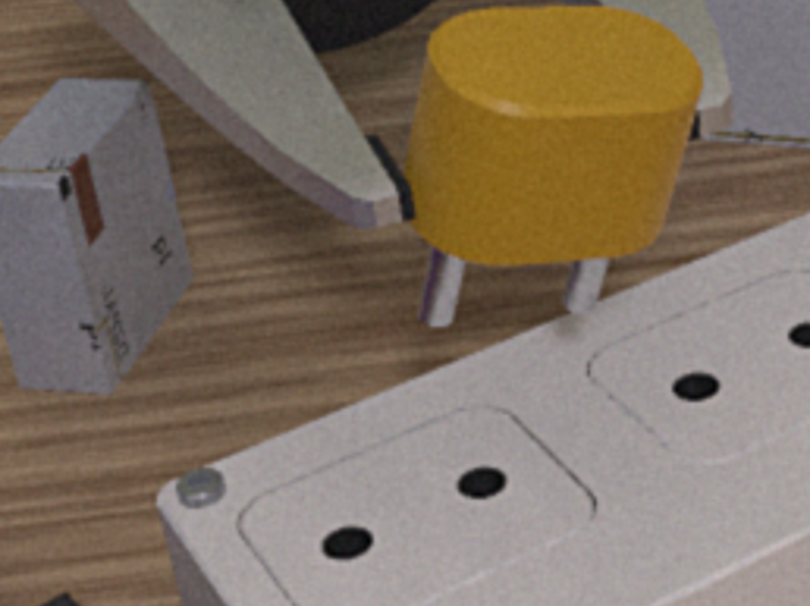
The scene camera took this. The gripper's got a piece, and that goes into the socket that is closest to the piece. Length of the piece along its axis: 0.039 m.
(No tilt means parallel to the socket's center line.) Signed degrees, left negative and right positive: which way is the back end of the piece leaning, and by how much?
+16.3°

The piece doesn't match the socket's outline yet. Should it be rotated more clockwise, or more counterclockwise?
It should be rotated more counterclockwise.

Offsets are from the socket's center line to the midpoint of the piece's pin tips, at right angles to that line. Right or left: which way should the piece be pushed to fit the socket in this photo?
It should be pushed to the left.

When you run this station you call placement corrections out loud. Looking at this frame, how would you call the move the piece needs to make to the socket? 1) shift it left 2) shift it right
1

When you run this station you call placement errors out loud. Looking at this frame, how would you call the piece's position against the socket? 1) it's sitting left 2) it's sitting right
2

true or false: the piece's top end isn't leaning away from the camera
true

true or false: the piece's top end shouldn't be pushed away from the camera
false

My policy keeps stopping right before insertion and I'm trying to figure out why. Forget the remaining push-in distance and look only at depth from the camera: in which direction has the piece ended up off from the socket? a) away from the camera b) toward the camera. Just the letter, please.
a

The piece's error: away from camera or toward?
Away from the camera.

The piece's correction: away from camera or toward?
Toward the camera.
